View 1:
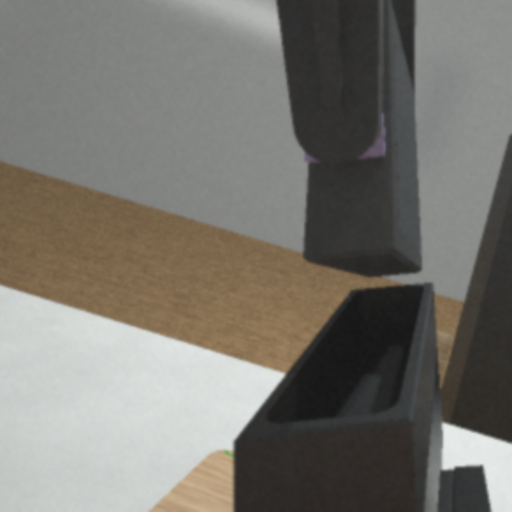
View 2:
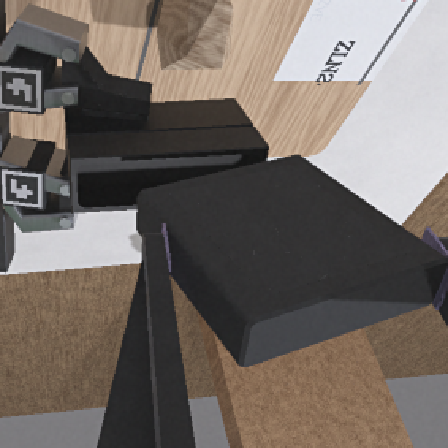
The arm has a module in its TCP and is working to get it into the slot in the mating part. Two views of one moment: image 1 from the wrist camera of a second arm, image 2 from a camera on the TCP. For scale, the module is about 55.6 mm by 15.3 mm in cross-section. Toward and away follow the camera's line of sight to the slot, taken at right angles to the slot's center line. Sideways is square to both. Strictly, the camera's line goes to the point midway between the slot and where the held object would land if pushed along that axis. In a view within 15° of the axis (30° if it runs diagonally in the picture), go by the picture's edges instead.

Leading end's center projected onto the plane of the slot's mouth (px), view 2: (212, 177)
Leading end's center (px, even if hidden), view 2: (219, 191)
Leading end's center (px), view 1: (377, 268)
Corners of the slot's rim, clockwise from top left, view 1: (356, 290), (425, 284), (396, 411), (258, 425)
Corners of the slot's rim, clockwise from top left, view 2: (76, 163), (262, 153), (254, 198), (77, 208)
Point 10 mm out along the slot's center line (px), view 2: (175, 199)

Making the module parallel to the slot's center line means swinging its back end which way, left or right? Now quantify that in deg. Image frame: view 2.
Left, 15°

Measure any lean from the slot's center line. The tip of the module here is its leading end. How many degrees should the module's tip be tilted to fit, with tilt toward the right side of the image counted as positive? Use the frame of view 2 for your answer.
15°

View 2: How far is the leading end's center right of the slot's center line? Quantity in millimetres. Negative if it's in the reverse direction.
13
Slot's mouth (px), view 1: (370, 330)
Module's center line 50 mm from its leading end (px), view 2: (338, 303)
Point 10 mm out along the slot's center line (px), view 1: (367, 273)
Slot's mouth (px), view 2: (168, 181)
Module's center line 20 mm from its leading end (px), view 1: (376, 177)
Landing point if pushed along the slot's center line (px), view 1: (378, 307)

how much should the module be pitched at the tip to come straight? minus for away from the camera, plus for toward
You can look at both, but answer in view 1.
-16°

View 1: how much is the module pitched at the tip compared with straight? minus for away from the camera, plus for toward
+16°
